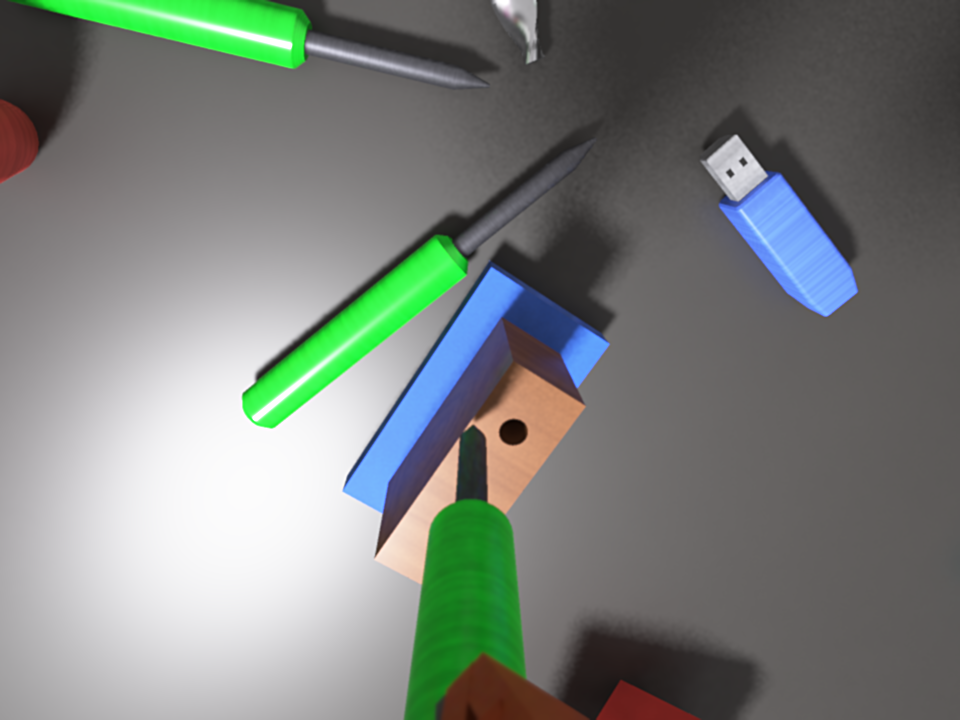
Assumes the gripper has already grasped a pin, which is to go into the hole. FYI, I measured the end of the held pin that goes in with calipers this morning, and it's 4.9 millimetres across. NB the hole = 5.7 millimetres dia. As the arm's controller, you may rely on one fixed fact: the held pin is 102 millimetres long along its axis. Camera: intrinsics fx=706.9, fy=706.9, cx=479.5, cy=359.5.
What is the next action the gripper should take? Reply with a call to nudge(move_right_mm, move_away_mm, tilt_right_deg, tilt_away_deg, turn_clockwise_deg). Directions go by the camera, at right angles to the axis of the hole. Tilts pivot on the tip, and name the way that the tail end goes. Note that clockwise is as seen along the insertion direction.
nudge(7.4, 2.9, 2, 2, 0)
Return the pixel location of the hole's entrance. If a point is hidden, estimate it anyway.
(513, 432)
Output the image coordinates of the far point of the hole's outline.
(515, 445)
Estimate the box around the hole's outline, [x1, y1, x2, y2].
[498, 418, 528, 445]
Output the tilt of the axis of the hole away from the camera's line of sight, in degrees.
24 degrees
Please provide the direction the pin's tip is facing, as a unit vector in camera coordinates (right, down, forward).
[0.00, -0.28, 0.96]
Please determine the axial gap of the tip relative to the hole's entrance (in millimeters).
1 mm
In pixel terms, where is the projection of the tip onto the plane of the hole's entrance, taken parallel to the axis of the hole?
(473, 423)
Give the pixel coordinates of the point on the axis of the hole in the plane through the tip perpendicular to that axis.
(513, 434)
